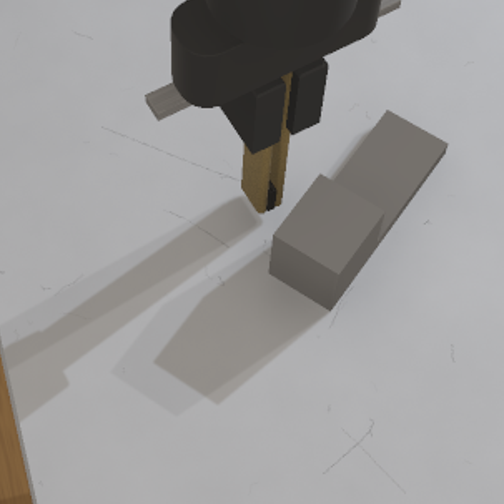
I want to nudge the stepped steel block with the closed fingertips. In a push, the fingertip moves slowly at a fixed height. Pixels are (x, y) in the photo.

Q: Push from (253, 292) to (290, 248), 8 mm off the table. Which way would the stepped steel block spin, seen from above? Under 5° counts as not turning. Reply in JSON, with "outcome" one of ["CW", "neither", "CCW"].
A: {"outcome": "CW"}
